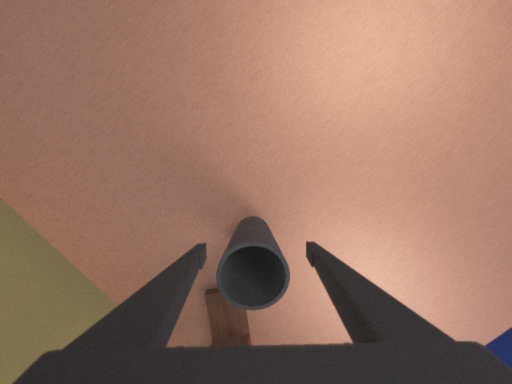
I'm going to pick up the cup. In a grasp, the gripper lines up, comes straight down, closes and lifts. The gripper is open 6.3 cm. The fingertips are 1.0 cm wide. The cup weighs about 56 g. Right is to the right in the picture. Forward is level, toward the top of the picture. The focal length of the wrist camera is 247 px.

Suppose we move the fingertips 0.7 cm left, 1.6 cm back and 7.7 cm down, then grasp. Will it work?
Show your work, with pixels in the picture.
Open fingertips: (214, 233) and (280, 232)
Their height above the table: 6.9 cm
Way in: clear.
The fingers overlap it by 3.9 cm from their tips.
They meet a corner or a slope.
That's too steep for friction to hold.
Answer: No
